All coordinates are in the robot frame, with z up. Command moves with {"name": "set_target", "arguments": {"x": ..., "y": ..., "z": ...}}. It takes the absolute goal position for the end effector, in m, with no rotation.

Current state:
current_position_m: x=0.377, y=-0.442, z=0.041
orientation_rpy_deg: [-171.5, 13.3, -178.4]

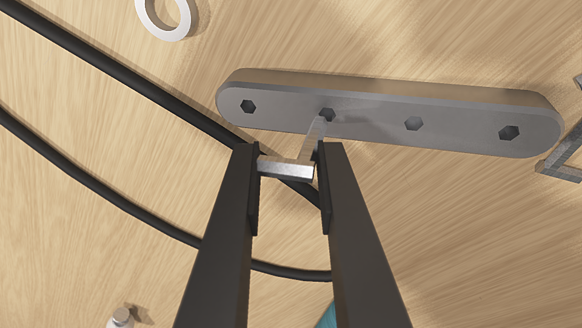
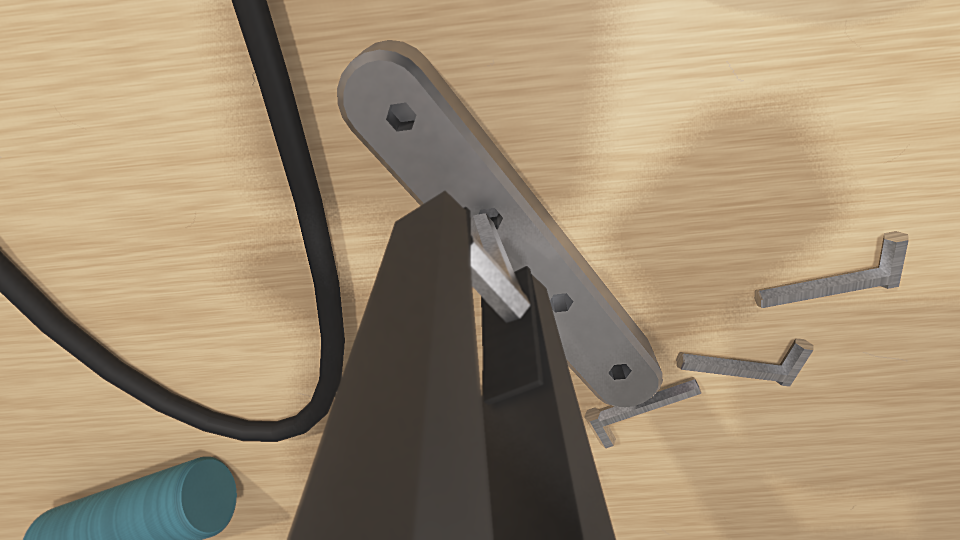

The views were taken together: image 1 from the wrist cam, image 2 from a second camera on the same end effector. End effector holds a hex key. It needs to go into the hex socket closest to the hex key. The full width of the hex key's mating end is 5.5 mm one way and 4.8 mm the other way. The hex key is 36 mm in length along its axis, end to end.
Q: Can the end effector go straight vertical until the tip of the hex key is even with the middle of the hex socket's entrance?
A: {"name": "set_target", "arguments": {"x": 0.377, "y": -0.442, "z": 0.037}}

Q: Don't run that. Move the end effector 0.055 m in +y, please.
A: {"name": "set_target", "arguments": {"x": 0.377, "y": -0.387, "z": 0.041}}
